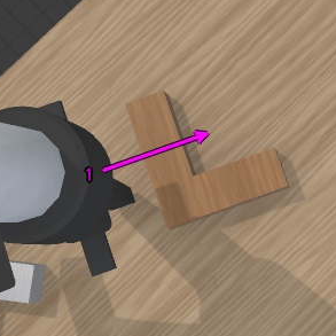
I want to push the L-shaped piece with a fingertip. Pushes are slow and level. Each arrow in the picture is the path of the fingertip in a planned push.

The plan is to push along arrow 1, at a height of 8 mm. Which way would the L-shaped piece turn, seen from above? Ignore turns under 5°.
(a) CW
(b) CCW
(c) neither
a
